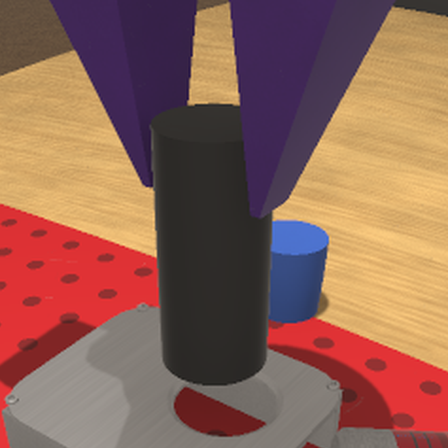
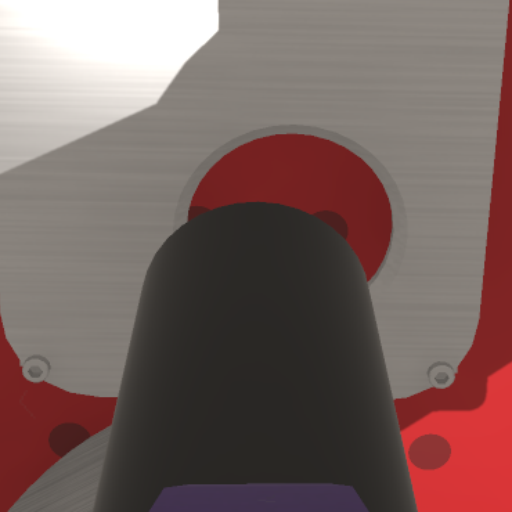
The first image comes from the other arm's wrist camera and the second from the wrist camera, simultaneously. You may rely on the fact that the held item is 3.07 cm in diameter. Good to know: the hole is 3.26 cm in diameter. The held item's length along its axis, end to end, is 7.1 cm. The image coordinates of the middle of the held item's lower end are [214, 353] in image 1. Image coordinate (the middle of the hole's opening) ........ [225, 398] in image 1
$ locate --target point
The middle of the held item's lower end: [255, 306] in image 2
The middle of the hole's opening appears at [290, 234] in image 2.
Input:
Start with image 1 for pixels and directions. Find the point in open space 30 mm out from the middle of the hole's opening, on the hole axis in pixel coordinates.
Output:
[225, 317]
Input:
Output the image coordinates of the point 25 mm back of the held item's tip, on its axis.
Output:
[214, 280]
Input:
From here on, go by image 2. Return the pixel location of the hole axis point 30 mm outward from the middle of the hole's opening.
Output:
[299, 353]
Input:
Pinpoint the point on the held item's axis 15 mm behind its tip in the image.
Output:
[255, 378]
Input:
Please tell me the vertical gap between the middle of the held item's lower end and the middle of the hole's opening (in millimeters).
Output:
20
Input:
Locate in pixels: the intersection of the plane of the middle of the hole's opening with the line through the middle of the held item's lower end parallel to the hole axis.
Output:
[255, 232]
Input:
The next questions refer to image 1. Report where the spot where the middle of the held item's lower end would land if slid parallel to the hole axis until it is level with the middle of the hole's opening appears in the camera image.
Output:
[214, 407]
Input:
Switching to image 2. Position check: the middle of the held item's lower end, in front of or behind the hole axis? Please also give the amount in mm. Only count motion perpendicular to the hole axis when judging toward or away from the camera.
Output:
1 mm in front
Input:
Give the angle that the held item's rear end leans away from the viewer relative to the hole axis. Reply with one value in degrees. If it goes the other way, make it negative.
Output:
0
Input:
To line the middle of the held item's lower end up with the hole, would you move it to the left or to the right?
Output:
right
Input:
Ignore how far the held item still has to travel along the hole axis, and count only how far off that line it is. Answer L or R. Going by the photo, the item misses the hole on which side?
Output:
L
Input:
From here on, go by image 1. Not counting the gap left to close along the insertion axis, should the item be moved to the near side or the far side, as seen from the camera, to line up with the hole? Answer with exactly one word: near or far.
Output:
far
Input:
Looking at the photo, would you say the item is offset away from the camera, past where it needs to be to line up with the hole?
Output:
No
